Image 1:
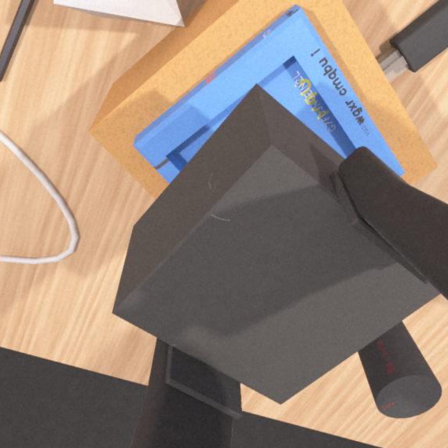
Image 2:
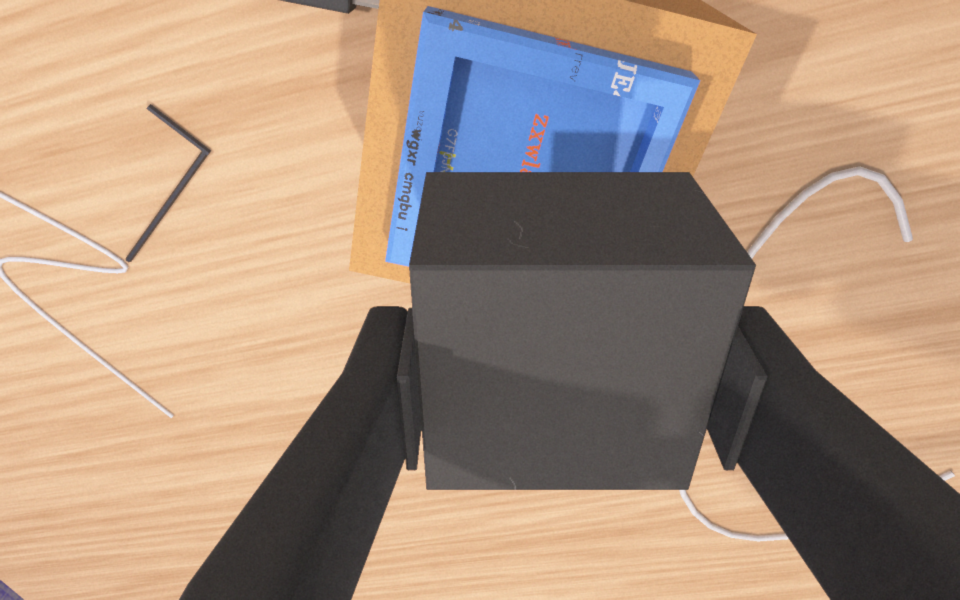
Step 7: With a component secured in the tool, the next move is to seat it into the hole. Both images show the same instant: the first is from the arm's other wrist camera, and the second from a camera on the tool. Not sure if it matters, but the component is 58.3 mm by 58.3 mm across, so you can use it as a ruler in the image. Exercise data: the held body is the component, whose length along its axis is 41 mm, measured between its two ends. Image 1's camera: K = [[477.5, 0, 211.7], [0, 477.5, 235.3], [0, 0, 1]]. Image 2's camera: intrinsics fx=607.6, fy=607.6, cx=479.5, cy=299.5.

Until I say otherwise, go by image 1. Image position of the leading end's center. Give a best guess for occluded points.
(262, 213)

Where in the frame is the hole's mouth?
(271, 165)

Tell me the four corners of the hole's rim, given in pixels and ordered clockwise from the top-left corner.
(165, 156), (293, 55), (374, 174), (254, 252)

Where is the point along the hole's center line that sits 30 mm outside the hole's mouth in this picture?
(284, 202)

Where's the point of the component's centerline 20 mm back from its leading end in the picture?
(269, 251)

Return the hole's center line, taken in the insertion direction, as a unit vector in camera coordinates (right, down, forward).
[-0.04, -0.54, 0.84]

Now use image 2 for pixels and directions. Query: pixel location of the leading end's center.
(548, 281)

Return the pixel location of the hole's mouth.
(532, 180)

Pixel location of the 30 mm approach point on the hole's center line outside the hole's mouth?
(535, 227)

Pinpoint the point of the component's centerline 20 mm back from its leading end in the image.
(557, 329)

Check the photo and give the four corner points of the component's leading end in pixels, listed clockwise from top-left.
(429, 173), (685, 173), (645, 367), (439, 367)

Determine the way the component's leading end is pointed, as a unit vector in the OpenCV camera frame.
[0.00, -0.57, 0.82]

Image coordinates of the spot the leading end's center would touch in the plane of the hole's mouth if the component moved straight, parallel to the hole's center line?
(543, 207)

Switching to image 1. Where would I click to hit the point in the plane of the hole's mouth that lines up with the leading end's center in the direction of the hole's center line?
(249, 159)

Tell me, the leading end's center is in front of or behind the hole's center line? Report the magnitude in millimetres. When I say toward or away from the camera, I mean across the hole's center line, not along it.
5 mm in front

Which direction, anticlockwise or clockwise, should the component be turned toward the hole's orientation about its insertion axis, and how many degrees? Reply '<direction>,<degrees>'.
clockwise,12

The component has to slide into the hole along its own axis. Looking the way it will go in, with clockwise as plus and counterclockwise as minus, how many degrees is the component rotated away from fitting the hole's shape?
-12°

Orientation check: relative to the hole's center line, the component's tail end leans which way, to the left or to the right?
left

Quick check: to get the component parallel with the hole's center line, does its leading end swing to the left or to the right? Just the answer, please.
left
